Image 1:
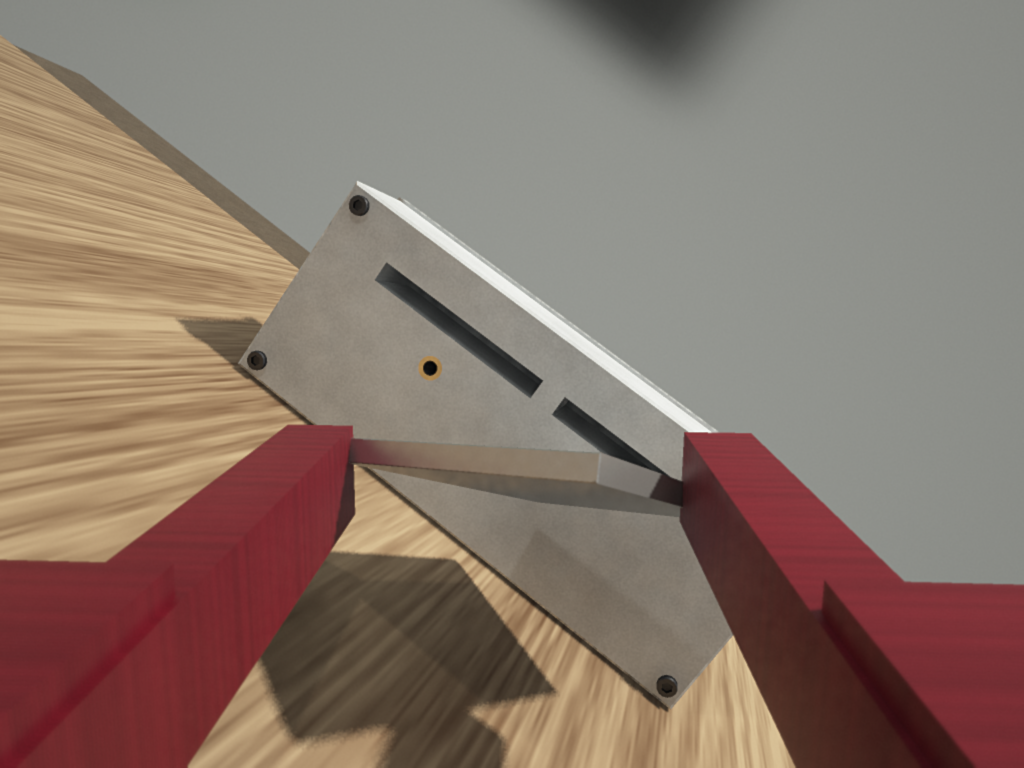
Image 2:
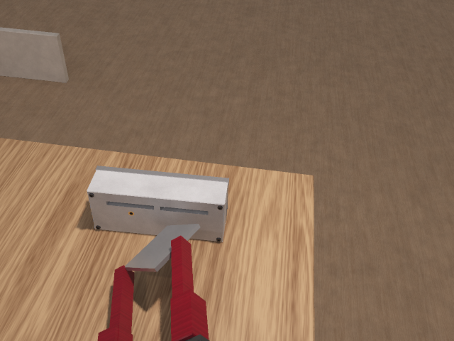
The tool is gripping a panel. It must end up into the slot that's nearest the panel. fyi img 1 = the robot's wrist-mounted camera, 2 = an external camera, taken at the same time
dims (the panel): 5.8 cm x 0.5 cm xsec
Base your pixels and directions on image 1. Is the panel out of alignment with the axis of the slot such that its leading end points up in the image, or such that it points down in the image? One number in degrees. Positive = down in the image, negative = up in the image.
17

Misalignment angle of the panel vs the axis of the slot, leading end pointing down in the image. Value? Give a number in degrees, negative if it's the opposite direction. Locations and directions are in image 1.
17

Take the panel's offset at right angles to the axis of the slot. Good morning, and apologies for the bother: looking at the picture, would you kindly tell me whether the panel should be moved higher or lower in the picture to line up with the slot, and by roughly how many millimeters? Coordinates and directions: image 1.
Higher, by 6 mm

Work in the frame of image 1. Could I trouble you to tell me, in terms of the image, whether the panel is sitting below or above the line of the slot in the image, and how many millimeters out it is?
Below, 6 mm

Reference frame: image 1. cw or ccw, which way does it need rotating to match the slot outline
cw

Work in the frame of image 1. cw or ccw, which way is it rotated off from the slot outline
ccw

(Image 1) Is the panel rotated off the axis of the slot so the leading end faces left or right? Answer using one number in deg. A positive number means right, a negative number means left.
22
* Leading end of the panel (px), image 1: (634, 502)
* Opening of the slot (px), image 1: (640, 468)
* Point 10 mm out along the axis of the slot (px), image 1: (639, 474)
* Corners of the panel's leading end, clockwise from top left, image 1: (541, 484), (745, 503), (743, 524), (539, 502)
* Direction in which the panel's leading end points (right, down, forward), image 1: [0.53, 0.24, 0.81]
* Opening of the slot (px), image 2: (184, 210)
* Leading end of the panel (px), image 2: (183, 226)
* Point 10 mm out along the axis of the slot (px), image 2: (182, 216)
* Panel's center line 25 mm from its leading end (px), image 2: (170, 239)
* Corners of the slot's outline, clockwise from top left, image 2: (160, 206), (208, 211), (208, 214), (160, 210)
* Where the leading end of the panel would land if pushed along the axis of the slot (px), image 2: (186, 213)
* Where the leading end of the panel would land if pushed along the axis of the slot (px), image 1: (637, 487)

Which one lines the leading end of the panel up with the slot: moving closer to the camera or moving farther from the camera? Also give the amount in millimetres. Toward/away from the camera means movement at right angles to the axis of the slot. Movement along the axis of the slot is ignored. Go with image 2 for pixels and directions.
4 mm closer

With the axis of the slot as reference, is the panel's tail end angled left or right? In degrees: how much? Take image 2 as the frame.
28° left

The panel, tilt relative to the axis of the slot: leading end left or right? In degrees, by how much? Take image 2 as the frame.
28° right
